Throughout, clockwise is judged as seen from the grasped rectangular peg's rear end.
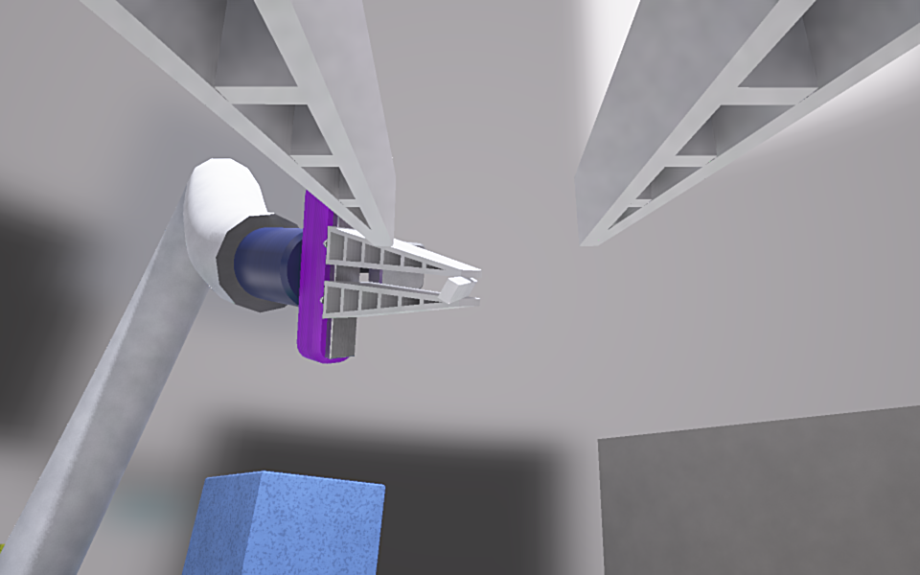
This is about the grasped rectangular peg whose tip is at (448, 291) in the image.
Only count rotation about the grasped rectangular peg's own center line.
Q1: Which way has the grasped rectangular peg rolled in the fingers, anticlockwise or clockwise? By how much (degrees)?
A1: anticlockwise, 26°
